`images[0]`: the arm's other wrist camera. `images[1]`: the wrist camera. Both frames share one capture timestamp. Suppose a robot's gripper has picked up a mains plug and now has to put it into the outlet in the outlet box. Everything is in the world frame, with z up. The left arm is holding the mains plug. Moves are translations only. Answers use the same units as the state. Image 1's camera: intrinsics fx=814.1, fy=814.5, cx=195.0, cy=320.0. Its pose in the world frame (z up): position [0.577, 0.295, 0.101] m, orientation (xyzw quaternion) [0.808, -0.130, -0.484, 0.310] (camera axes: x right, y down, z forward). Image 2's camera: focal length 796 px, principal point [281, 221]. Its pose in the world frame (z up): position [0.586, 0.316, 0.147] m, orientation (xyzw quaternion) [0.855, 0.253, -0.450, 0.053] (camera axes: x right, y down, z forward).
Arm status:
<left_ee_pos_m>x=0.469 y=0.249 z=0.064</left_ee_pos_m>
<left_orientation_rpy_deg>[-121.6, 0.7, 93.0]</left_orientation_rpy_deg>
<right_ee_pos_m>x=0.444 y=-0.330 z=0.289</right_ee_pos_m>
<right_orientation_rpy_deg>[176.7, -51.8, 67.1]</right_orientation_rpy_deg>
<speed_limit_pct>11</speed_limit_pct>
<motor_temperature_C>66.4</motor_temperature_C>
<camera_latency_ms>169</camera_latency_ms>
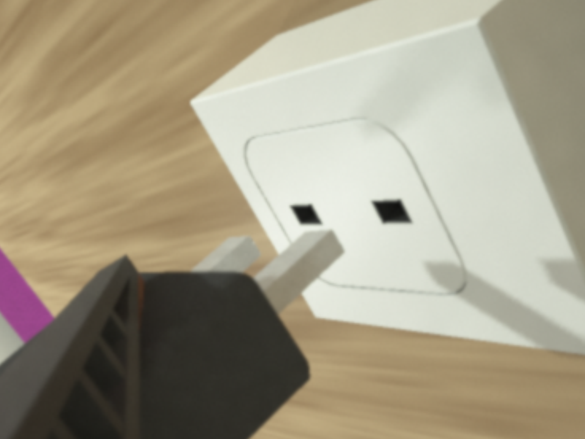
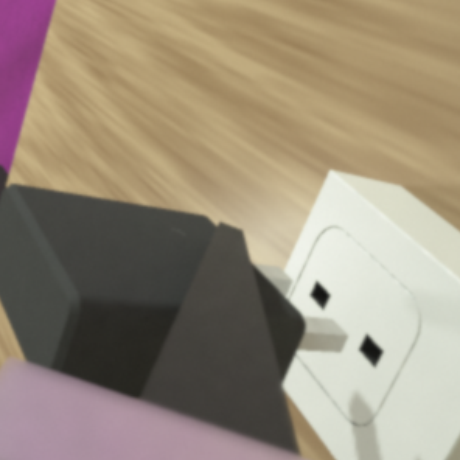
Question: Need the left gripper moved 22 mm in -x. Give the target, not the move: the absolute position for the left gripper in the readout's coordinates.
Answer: x=0.447 y=0.249 z=0.064
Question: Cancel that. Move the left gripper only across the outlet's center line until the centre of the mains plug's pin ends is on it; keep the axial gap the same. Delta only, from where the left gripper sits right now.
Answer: x=-0.005 y=-0.006 z=0.000
